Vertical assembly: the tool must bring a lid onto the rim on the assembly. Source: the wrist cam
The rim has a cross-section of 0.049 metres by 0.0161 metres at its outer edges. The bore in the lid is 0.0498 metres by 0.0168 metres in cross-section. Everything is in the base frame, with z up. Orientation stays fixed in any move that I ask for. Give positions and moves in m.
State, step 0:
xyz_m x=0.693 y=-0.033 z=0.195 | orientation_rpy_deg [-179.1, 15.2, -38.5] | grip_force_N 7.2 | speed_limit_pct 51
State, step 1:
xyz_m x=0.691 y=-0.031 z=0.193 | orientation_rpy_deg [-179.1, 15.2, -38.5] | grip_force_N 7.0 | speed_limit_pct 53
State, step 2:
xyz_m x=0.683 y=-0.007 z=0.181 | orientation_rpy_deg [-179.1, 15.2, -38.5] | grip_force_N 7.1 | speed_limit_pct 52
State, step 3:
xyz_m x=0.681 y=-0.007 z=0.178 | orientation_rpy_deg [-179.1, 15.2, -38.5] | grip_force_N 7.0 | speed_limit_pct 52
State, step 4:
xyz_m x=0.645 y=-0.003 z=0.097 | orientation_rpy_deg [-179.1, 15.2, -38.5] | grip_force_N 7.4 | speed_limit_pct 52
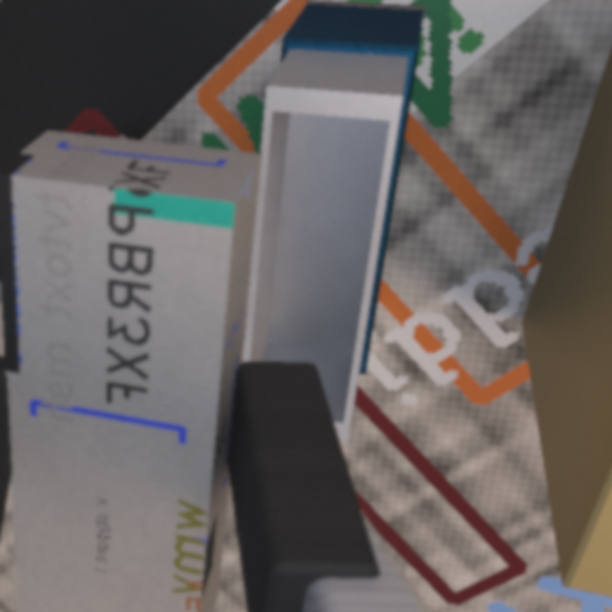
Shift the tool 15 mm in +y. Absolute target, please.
x=0.645 y=0.012 z=0.097

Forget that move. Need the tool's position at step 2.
x=0.683 y=-0.007 z=0.181
